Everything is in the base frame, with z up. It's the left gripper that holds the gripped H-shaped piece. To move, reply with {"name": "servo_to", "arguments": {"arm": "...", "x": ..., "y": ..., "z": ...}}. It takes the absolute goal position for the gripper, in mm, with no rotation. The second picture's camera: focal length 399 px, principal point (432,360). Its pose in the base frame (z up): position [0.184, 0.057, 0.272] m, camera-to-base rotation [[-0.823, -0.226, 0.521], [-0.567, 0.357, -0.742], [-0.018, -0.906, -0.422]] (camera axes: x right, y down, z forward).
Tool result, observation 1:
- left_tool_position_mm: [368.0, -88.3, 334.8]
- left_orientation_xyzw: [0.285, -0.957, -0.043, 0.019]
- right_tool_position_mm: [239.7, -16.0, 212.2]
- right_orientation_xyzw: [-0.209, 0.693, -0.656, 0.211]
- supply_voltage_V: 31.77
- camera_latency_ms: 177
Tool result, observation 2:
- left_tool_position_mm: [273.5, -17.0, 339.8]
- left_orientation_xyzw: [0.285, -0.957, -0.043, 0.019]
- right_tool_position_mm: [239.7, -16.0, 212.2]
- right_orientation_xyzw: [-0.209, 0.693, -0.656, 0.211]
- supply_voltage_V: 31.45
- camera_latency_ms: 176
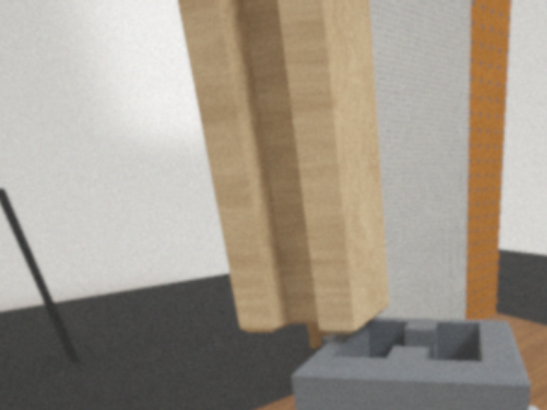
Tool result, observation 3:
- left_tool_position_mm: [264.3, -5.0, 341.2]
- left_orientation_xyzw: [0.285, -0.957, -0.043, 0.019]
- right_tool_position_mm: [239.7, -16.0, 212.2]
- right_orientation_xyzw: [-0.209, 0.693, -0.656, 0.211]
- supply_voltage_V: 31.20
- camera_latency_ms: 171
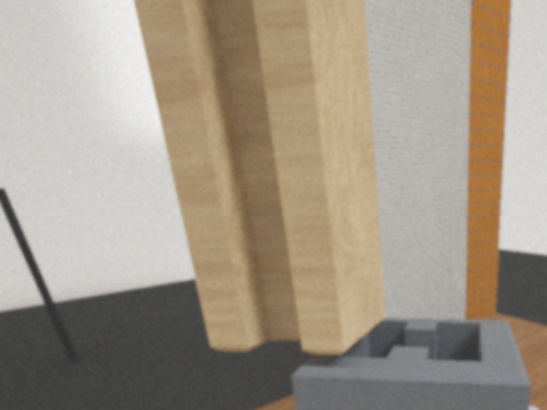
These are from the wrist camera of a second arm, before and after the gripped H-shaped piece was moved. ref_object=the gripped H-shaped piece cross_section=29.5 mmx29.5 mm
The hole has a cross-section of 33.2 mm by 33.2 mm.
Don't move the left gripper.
{"name": "servo_to", "arguments": {"arm": "left", "x": 264.3, "y": -5.0, "z": 341.2}}
